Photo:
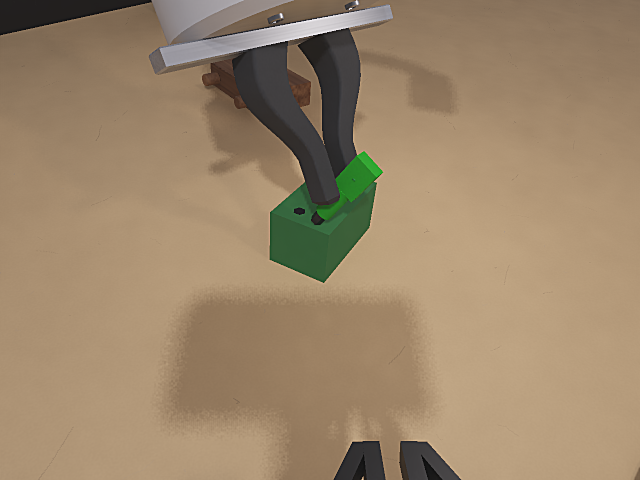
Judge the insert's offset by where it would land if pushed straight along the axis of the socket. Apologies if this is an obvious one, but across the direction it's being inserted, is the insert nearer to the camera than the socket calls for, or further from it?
nearer
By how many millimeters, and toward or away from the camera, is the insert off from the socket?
7.7 mm toward the camera.
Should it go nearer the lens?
No
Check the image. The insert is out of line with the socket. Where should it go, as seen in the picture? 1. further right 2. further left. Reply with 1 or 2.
2
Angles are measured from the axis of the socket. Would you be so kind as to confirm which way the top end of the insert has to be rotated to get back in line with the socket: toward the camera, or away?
Away
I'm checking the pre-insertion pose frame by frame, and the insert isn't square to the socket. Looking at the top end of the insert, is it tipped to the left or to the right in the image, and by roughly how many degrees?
To the right, about 27.3°
